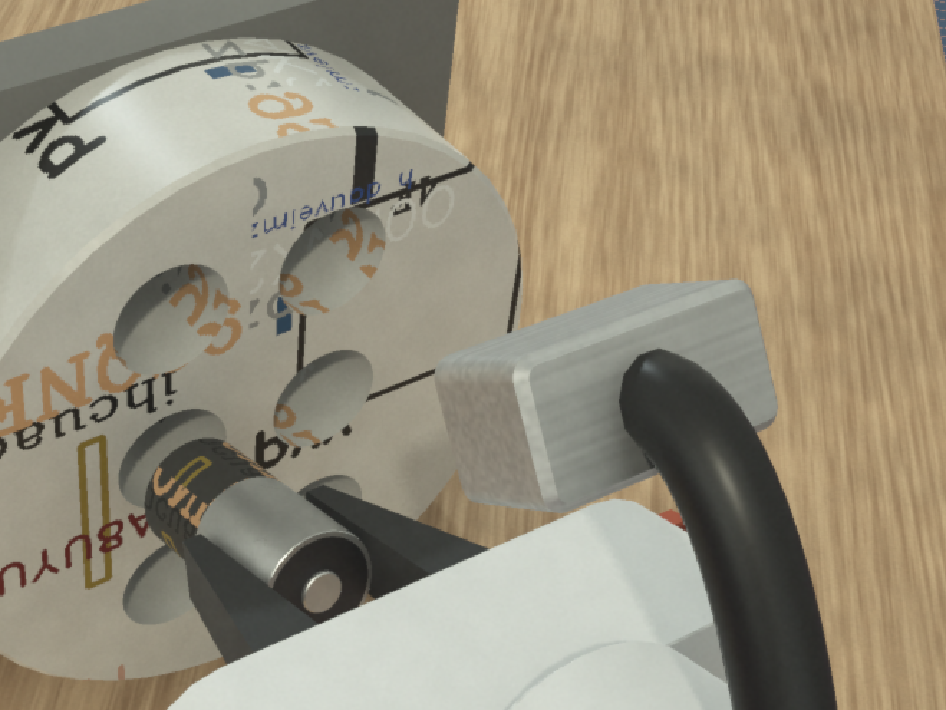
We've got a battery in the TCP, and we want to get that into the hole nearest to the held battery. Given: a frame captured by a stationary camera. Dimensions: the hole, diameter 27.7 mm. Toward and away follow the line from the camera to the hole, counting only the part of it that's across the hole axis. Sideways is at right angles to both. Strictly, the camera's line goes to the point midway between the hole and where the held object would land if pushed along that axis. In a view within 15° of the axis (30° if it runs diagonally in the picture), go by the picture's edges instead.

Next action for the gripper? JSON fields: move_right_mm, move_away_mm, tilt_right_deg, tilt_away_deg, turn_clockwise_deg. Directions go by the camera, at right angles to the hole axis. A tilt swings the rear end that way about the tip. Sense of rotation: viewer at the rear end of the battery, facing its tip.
{"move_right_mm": 0.8, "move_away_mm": -1.3, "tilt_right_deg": -8, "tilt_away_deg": 14, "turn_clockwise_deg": 0}
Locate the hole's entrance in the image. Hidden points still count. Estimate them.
[173, 459]
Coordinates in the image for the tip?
[195, 492]
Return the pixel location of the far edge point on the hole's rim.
[197, 488]
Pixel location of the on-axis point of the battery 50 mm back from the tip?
[319, 590]
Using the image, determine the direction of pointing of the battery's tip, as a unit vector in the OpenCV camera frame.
[-0.55, -0.37, 0.75]
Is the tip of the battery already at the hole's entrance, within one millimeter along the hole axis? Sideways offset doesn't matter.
no
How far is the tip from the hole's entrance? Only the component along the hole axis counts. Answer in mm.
10 mm
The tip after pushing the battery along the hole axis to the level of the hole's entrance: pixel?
[172, 464]
